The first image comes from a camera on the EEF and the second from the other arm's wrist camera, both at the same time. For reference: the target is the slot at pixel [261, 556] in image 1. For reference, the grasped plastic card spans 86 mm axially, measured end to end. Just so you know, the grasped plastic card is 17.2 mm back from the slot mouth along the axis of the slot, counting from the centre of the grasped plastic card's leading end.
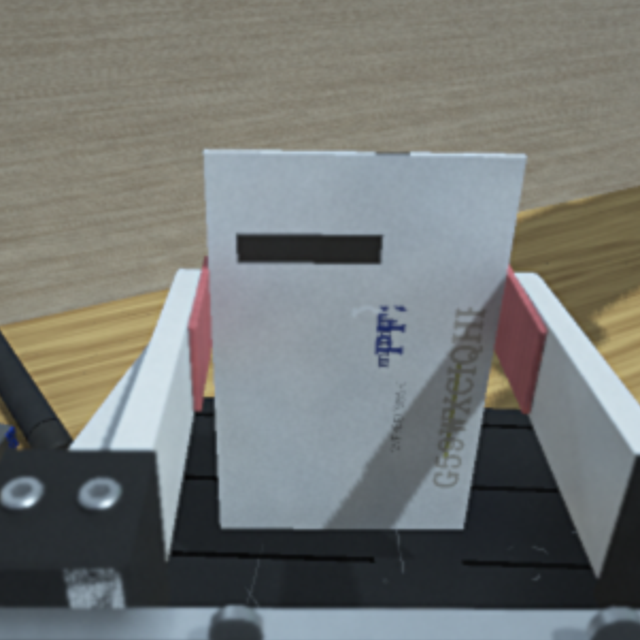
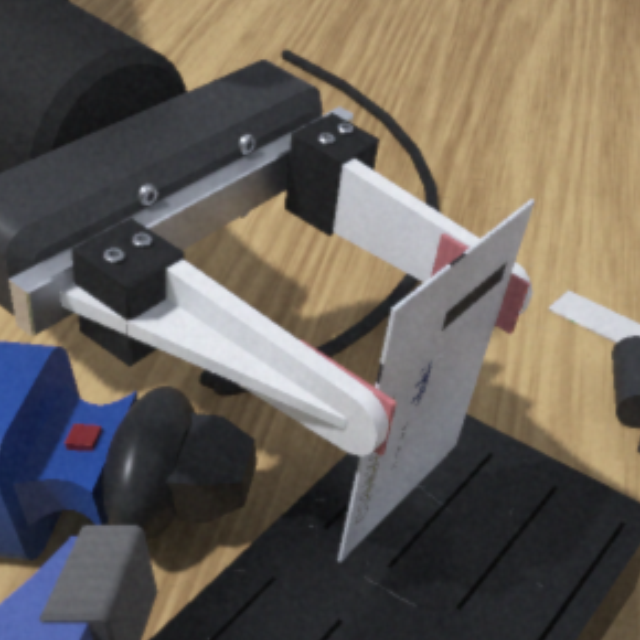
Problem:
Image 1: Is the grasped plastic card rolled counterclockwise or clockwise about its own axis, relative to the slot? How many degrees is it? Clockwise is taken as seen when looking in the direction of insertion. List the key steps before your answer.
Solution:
Across its tip, its midline runs from [227, 527] to [456, 528]
Matched to the slot, that would run from [227, 527] to [456, 528]
So it's rolled about 0°
Answer: 0 deg
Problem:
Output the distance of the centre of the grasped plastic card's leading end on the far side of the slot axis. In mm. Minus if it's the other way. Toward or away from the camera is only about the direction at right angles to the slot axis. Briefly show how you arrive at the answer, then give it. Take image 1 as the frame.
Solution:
Image 1: tip at [342, 527], slot at [261, 556]
Image 2: tip at [400, 499], slot at [443, 507]
Let g be the gap along the axis, d the offset away from image 1's camera, and s the offset to the right in image 1
s ≈ 17.8 mm
In image 1 it looks 6.6 mm out along the axis: 0.56 g + 0.83 d - 0.07 s = 6.6
In image 2 it looks 0.8 mm out along the axis: 0.64 g - 0.44 d - 0.63 s = 0.8
Solving: g = 17.3 mm, d = -2.2 mm
Answer: -2.2
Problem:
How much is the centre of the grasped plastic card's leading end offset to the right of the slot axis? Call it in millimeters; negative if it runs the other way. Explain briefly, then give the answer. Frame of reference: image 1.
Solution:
Tip at [342, 527], slot at [261, 556]
Gap along the axis ≈ 17.2 mm
Pushed straight in, it lands at [335, 572]
Its miss has a component of 74.7 px right
Scale that way ≈ 4.19 px/mm
Offset = 74.7 / 4.19 = 17.8 mm
Answer: 17.8
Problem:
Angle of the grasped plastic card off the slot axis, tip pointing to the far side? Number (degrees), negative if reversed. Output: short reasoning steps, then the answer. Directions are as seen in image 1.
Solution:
If it were straight, the grasped plastic card would be seen about 36° from end-on
It's seen about 44° from end-on
Its top leans 44 - 36 = 8° to the far side, so its tip points to the near side
Answer: -8
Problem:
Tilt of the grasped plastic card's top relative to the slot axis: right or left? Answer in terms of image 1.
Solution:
Left
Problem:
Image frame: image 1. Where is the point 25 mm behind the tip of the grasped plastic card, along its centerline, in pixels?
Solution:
[347, 439]
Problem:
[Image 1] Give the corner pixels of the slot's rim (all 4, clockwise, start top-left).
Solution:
[151, 549], [371, 557], [371, 562], [150, 555]
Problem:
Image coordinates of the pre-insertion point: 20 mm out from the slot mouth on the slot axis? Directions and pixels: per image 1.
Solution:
[264, 503]
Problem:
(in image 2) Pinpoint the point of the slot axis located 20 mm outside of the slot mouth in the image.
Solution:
[447, 461]
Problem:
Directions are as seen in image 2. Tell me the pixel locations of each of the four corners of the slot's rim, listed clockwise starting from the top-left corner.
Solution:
[488, 453], [492, 455], [392, 566], [388, 564]
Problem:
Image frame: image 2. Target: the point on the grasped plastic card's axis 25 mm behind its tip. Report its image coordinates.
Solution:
[416, 440]
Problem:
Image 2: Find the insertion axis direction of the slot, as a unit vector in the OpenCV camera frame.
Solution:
[-0.04, 0.71, 0.70]
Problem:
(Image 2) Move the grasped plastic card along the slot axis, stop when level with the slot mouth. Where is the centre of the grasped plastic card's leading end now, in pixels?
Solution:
[398, 538]
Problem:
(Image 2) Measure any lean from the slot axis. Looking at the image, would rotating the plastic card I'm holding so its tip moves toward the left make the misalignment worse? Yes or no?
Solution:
Yes
